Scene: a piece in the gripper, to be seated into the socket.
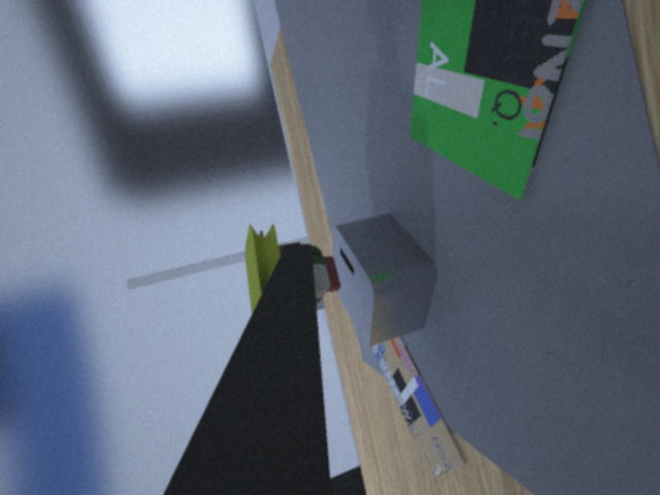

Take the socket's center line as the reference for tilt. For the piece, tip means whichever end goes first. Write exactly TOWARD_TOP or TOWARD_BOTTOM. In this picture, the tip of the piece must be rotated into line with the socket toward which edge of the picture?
TOWARD_TOP
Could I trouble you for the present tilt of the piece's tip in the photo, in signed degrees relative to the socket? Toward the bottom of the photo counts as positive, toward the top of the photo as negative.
+11°
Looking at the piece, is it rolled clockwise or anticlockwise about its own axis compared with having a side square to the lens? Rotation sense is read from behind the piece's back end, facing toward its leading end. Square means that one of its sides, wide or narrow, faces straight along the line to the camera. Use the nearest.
anticlockwise
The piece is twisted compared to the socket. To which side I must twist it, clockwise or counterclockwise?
Counterclockwise
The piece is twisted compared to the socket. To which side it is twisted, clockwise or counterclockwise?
Clockwise
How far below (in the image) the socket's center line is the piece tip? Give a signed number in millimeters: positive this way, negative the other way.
+4.3
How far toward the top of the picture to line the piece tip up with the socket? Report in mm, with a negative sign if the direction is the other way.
+4.3
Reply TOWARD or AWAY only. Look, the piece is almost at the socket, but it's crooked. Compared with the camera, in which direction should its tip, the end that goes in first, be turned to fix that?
TOWARD
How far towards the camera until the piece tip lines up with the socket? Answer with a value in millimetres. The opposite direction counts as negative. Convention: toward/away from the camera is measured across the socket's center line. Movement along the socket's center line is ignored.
-0.5
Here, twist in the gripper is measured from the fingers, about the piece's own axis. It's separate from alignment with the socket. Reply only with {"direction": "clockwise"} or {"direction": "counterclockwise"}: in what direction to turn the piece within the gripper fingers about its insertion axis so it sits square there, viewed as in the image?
{"direction": "counterclockwise"}
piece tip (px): [335, 273]
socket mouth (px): [346, 261]
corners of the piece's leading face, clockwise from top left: [333, 256], [341, 286], [338, 290], [330, 261]
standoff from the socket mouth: 7.0 mm
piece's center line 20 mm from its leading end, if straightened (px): [295, 284]
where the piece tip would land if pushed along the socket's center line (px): [349, 269]
